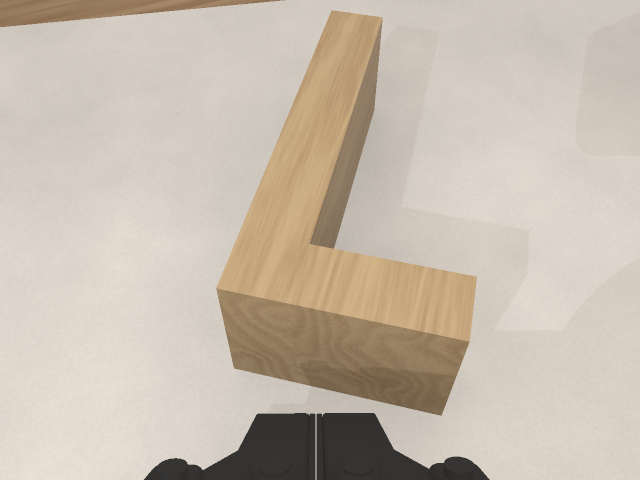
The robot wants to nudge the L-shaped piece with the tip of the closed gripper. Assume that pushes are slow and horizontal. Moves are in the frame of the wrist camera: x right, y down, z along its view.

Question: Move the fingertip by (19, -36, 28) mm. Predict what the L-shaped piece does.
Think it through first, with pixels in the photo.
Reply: The push goes from (316, 471) to (399, 273).
In the photo, it goes mostly up.
The center of mass is at (329, 211).
The push's line passes right of the center of mass.
Pushing up, right of the center of mass, turns it counterclockwise.
Answer: It slides, and turns counterclockwise by about 20° (seen from above).
